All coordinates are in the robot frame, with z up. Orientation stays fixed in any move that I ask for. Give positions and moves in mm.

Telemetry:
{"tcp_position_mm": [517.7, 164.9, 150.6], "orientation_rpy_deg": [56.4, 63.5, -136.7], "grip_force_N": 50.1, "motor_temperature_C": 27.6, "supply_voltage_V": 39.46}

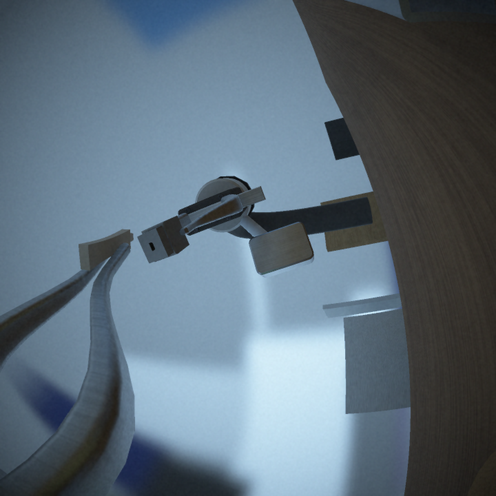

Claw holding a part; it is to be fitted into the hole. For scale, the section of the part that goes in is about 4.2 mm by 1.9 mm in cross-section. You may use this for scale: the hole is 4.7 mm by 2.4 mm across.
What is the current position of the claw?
[517.7, 164.9, 150.6]
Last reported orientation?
[56.4, 63.5, -136.7]
